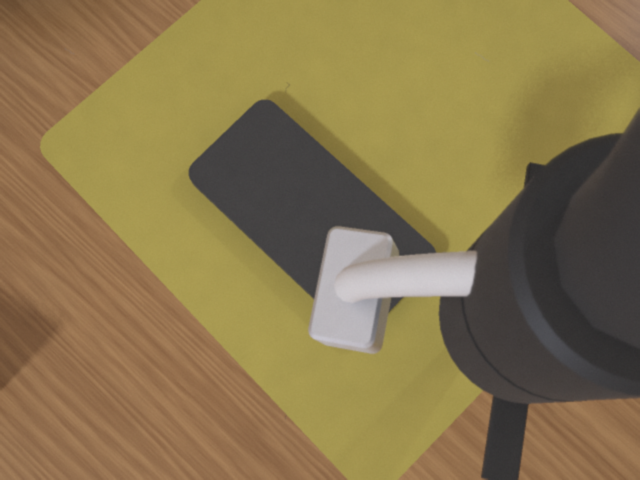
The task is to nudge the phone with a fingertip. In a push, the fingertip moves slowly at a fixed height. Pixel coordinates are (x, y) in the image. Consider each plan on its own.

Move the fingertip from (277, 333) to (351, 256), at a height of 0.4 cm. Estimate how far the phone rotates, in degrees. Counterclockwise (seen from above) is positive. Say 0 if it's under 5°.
23

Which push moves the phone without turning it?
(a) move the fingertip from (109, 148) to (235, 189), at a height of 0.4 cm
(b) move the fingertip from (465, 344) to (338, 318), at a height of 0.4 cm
(a)

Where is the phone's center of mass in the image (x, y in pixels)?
(310, 214)
